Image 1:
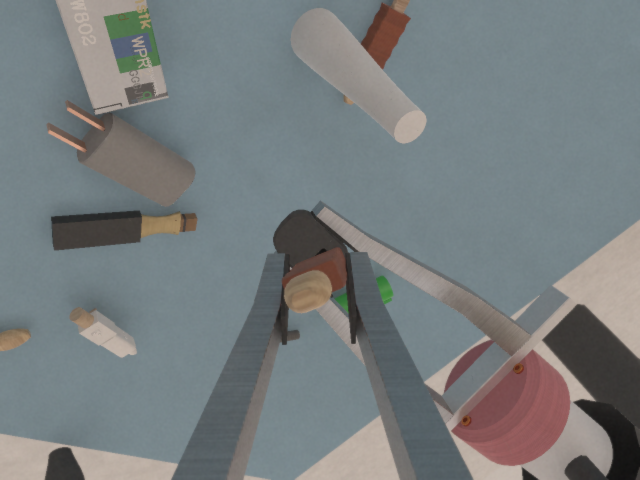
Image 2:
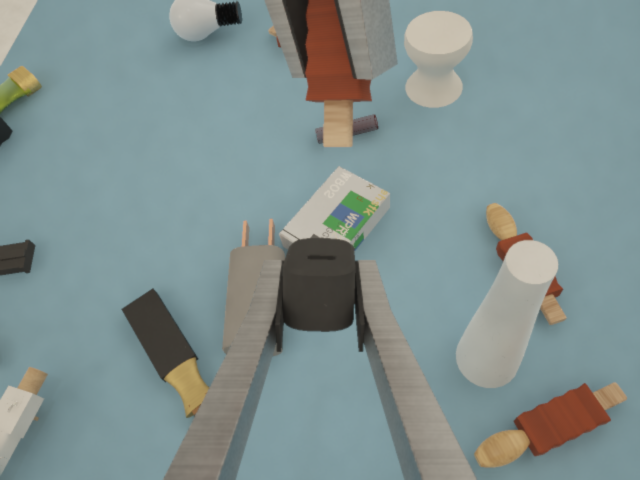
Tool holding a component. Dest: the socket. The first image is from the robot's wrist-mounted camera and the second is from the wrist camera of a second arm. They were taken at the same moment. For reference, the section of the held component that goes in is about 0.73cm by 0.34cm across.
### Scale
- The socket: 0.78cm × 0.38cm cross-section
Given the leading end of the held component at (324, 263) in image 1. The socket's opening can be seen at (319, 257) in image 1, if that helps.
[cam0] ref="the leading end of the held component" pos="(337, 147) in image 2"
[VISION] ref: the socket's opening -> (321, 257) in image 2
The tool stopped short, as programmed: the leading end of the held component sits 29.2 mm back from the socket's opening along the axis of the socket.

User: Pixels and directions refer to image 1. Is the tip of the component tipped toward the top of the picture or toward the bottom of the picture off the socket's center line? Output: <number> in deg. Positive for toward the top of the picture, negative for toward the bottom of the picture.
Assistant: -4
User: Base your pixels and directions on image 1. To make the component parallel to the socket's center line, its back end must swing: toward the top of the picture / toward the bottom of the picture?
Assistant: down
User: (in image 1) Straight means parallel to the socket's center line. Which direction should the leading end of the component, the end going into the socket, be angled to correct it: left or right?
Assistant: left
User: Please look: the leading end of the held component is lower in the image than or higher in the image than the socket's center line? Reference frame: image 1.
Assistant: higher
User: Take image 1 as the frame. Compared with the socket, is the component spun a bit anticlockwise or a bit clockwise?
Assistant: clockwise
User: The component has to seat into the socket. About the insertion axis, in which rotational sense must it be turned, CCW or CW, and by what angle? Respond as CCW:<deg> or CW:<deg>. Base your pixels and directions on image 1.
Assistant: CCW:23
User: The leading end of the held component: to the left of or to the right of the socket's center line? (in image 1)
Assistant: right
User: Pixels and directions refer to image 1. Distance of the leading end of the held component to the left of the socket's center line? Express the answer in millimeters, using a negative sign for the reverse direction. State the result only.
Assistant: -1
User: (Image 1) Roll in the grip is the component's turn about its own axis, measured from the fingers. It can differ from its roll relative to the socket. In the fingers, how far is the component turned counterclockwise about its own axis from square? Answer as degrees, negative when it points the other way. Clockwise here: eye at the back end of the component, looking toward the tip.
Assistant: 22
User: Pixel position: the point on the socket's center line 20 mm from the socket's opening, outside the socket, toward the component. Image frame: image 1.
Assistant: (319, 268)
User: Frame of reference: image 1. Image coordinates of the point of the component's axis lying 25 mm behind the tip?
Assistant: (317, 274)
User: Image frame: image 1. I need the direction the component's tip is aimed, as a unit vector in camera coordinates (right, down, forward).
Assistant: [0.08, -0.08, 0.99]
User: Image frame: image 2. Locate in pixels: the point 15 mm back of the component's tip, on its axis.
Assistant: (338, 86)
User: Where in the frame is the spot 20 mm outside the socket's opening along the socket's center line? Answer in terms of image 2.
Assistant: (322, 183)
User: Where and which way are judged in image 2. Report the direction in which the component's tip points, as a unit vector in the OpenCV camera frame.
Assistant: [-0.01, 0.98, 0.18]
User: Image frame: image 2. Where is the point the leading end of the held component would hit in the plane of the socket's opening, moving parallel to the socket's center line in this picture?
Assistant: (335, 255)
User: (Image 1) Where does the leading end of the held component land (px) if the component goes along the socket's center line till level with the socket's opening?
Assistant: (323, 248)
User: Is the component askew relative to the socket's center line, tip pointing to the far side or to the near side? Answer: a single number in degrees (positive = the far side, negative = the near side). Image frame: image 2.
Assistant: -6
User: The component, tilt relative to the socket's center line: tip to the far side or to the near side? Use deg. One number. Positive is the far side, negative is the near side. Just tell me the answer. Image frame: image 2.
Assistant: -6
